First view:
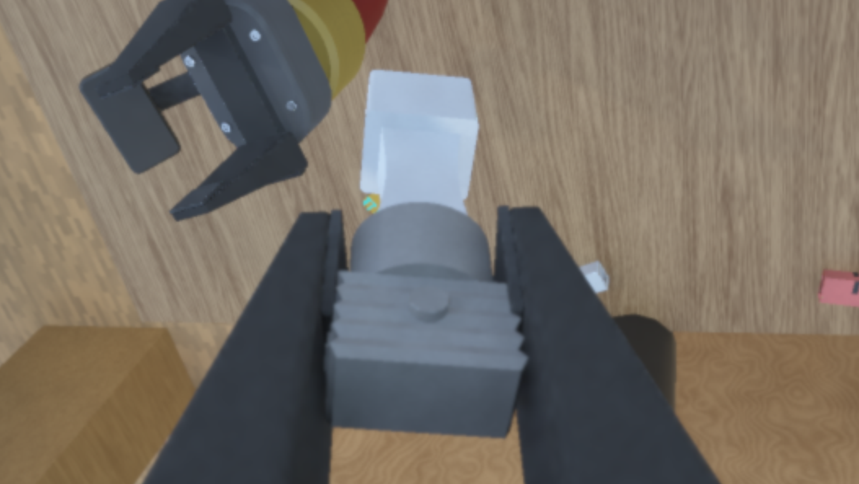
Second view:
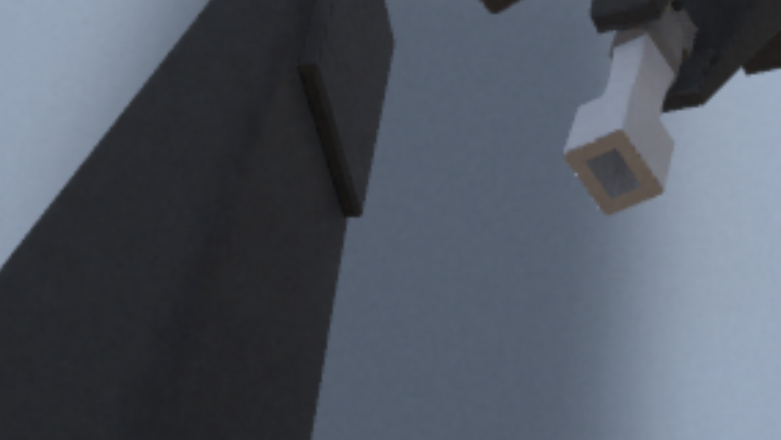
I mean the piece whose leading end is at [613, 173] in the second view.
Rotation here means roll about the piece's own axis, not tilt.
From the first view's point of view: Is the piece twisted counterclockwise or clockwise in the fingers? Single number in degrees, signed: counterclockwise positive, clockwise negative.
-7

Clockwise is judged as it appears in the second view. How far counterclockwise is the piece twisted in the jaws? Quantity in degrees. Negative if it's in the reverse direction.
7

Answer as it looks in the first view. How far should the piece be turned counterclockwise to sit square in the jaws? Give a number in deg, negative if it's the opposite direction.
7
